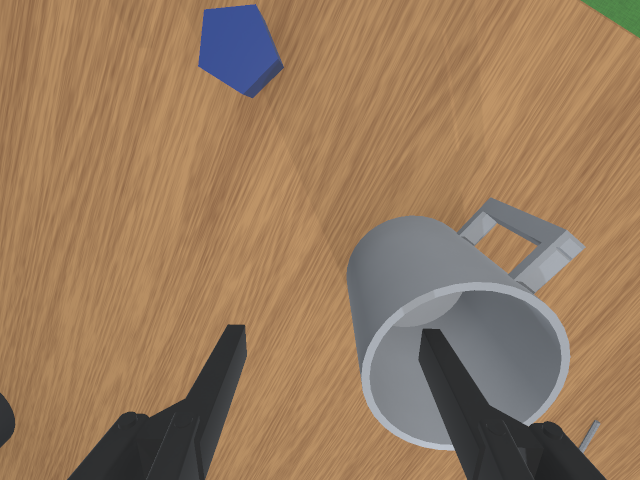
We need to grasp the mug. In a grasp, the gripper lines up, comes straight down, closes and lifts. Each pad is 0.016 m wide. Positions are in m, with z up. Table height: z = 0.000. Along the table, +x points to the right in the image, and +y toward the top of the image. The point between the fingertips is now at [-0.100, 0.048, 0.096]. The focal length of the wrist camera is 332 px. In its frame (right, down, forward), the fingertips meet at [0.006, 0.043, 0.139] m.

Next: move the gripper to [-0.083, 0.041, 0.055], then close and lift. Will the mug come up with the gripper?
Yes

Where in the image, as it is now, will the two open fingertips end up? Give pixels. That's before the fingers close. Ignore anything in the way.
[293, 305] and [428, 308]

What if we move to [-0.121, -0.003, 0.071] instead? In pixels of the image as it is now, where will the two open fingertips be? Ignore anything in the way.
[223, 392] and [357, 396]

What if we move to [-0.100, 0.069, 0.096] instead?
[242, 297] and [425, 301]

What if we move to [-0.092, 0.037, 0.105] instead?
[260, 378] and [441, 382]

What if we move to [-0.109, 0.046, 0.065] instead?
[242, 306] and [385, 309]

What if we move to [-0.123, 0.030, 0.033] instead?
[233, 303] and [351, 305]

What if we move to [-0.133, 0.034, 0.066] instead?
[196, 328] and [336, 331]

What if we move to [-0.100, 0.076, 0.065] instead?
[256, 253] and [408, 256]

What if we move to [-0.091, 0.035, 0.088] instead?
[270, 355] and [431, 359]
